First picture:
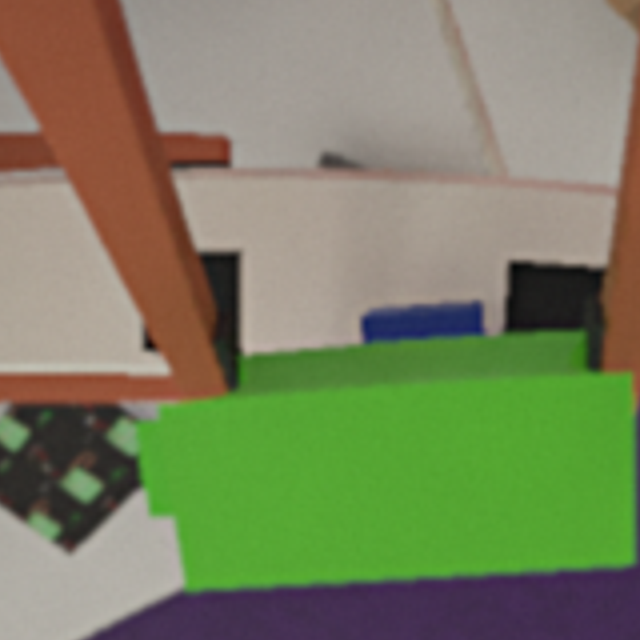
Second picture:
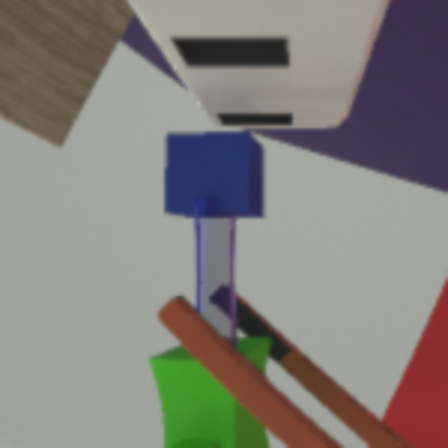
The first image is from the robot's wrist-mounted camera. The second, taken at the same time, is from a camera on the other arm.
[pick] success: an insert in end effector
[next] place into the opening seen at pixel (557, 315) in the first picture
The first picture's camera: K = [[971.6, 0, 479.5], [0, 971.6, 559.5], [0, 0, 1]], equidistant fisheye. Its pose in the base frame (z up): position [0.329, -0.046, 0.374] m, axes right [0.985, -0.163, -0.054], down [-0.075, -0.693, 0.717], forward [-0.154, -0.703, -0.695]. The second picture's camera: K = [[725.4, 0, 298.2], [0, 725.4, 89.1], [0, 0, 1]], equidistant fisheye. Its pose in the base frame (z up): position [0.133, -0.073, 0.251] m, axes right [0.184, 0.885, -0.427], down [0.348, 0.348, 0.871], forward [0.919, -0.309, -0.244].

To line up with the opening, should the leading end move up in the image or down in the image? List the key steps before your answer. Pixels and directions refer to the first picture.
Leading end at [430, 357], opening at [557, 315]
Gap along the axis ≈ 8.8 mm
Pushed straight in, it lands at [431, 350]
Its miss has a component of 34.9 px down in the image
Scale that way ≈ 5.19 px/mm
Offset = 34.9 / 5.19 = 6.7 mm
Final answer: up
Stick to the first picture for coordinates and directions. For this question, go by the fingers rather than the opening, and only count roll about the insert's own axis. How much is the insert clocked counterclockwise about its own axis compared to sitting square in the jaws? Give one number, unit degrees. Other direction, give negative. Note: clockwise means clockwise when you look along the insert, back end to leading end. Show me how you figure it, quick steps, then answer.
Across its leading end, its midline runs from [378, 361] to [482, 354]
Square in the fingers, that would run from [378, 359] to [482, 356]
So it's rolled about 2° counterclockwise
Final answer: 2
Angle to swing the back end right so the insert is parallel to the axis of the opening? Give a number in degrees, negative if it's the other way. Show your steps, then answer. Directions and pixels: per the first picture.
Leading end at [430, 357]
50 mm back along its center line: [415, 412]
If it were straight, that would be at [420, 416]
The difference has a component of 4.7 px left
At about 7.6 px/mm, that's 4.7 / 7.6 = 0.6 mm
Its back end leans asin(0.6 / 50) = 1° that way, so its leading end points right
Final answer: 1
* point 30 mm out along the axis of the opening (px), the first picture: [576, 336]
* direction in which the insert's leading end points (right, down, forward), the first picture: [-0.01, -0.34, 0.94]
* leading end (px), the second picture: [216, 138]
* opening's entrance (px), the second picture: [255, 119]
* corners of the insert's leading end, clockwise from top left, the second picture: [168, 133], [247, 130], [261, 143], [189, 145]
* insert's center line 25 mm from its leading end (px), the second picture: [216, 240]
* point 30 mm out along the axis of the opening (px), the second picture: [254, 228]
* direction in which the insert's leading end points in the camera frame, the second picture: [-0.01, -0.97, 0.23]
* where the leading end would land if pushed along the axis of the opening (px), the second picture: [217, 103]
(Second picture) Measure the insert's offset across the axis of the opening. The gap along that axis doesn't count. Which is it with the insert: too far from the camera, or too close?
Too close to the camera, 22.7 mm.
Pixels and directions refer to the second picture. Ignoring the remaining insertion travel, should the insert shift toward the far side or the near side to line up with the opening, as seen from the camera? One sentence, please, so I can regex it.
It should shift toward the far side.
